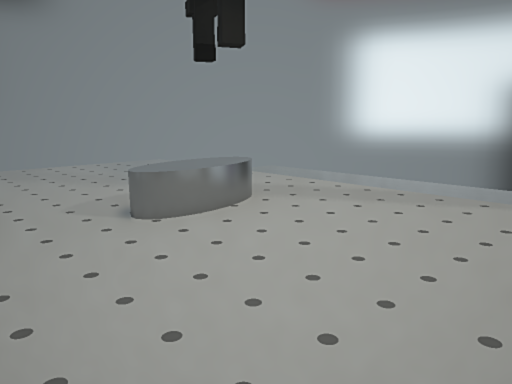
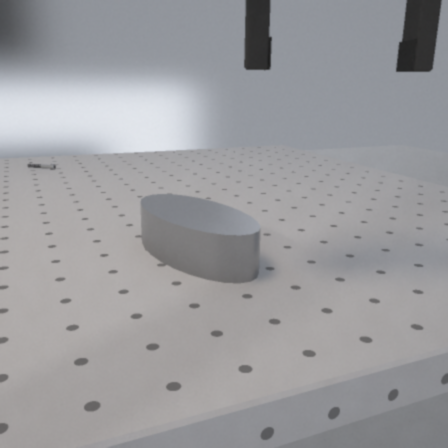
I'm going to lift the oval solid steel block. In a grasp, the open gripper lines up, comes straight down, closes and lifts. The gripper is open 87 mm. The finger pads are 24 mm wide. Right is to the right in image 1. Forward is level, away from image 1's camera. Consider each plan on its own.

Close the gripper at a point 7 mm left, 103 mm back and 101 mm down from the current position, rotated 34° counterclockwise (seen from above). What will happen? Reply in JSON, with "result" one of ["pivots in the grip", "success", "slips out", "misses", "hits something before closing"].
{"result": "misses"}

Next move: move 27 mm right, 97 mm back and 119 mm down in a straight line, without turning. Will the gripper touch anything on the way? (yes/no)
yes
